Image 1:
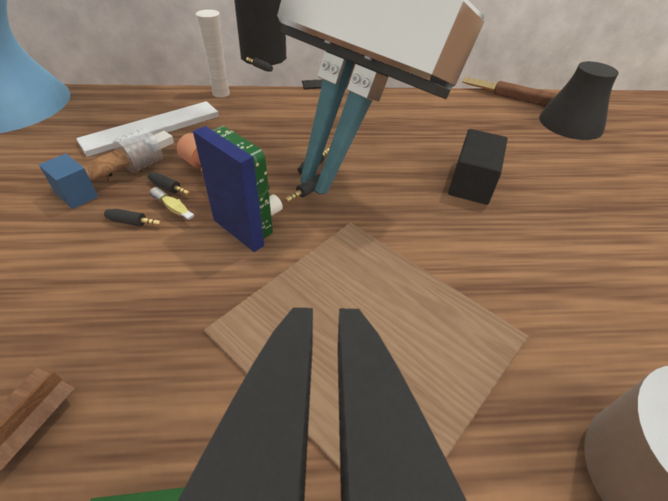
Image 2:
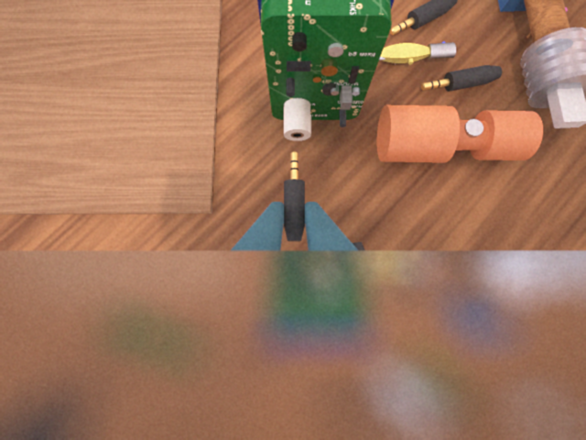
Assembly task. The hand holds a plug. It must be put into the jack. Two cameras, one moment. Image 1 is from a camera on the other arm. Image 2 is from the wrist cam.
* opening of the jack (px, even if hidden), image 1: (276, 202)

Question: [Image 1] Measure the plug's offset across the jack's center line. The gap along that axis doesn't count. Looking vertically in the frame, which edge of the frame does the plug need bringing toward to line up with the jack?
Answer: The top edge
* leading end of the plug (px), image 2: (294, 152)
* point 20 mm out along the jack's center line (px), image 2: (297, 176)
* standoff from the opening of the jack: 8 mm
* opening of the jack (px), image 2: (297, 135)
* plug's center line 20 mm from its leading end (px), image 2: (294, 194)
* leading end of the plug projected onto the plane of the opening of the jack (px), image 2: (294, 136)
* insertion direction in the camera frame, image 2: [0.00, -0.98, 0.21]
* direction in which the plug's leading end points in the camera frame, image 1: [-0.68, 0.51, -0.53]
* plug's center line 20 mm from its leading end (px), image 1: (306, 188)

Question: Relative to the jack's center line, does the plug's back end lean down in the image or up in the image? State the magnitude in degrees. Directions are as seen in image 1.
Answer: 0.5 degrees down
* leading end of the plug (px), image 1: (286, 200)
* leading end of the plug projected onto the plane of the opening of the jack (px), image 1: (278, 205)

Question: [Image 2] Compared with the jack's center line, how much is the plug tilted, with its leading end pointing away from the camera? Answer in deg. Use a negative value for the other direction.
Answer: -0.7
